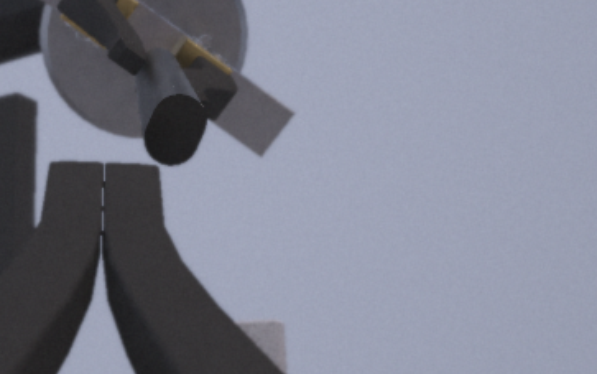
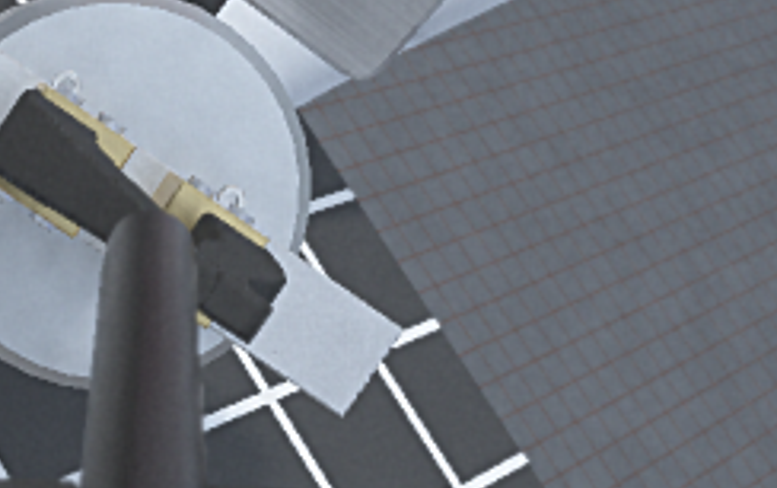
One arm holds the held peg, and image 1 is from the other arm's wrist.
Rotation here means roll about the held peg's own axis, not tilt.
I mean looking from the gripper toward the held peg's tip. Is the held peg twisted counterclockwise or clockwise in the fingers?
clockwise
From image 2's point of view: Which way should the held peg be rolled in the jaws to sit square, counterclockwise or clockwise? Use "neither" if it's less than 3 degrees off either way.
counterclockwise
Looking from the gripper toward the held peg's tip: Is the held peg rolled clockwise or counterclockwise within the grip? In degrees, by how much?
clockwise, 13 degrees
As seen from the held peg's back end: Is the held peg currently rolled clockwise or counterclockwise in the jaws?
clockwise
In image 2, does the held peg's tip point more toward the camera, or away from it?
away
